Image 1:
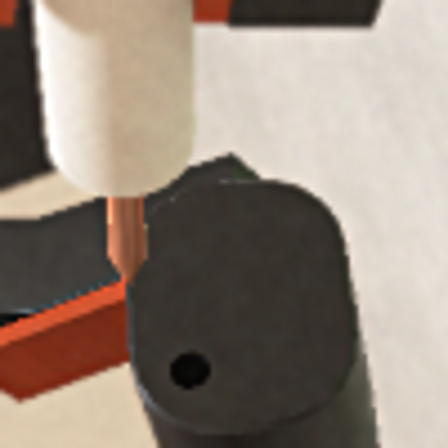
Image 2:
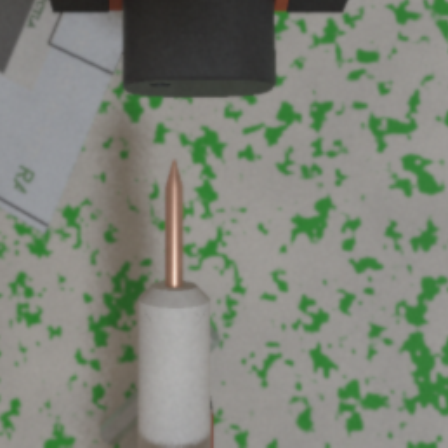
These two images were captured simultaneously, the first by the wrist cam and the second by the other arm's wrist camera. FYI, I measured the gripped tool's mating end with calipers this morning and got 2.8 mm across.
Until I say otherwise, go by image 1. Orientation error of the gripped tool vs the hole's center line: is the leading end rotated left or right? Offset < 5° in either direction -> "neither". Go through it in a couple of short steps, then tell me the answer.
Leading end at x=129, y=282
30 mm back along its center line: x=118, y=63
If it were straight, that would be at x=55, y=69
The difference has a component of 61.1 px right
At about 14.03 px/mm, that's 61.1 / 14.03 = 4.4 mm
Its rear end leans asin(4.4 / 30) = 8° that way, so its leading end points left
Answer: Left
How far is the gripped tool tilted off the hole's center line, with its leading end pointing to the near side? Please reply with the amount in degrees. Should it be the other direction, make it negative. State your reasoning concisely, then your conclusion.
If it were straight, the gripped tool would be seen about 32° from end-on
It's seen about 31° from end-on
Its rear end leans 32 - 31 = 1° to the near side, so its leading end points to the far side
Answer: -1
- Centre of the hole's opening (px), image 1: x=190, y=370
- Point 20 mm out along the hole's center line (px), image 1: x=151, y=249
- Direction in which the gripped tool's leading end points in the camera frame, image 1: [0.08, 0.59, 0.80]
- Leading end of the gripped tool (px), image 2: x=174, y=159
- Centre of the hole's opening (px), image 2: x=160, y=84
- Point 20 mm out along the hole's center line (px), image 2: x=160, y=212
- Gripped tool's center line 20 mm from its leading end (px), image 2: x=174, y=291
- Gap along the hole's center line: 12.1 mm
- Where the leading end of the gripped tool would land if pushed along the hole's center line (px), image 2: x=173, y=81
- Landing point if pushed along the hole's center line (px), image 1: x=153, y=353
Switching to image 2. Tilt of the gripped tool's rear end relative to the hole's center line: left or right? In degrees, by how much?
0°
